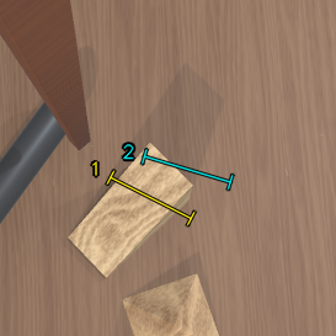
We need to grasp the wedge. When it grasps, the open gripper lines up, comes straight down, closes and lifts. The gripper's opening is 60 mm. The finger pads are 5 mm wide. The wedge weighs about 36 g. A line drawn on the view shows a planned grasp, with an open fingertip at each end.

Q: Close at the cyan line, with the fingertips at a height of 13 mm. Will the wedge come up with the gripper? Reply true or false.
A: false
